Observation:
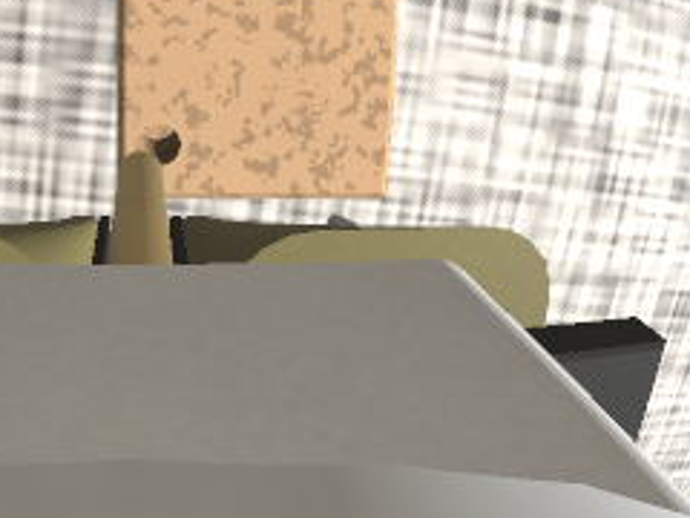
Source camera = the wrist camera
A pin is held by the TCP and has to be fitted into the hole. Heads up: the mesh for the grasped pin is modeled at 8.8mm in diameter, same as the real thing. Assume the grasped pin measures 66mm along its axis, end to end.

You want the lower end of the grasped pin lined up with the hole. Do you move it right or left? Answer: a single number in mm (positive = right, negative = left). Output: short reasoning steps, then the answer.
Tip at (140, 172), hole at (159, 145)
Gap along the axis ≈ 28.8 mm
Pushed straight in, it lands at (140, 141)
Its miss has a component of 19.5 px left
Scale that way ≈ 4.24 px/mm
Offset = 19.5 / 4.24 = 4.6 mm
So: 4.6
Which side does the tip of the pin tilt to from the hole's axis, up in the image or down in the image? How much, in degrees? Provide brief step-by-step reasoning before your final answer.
Tip at (140, 172)
30 mm back along its center line: (140, 219)
If it were straight, that would be at (140, 219)
The difference has a component of 0.0 px up in the image
At about 5.97 px/mm, that's 0.0 / 5.97 = 0.0 mm
Its back end leans asin(0.0 / 30) = 0° that way
So: 0°
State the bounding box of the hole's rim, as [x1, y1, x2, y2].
[139, 125, 180, 165]
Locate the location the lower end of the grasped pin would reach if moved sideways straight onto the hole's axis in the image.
(163, 176)
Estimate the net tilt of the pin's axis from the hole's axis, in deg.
0°
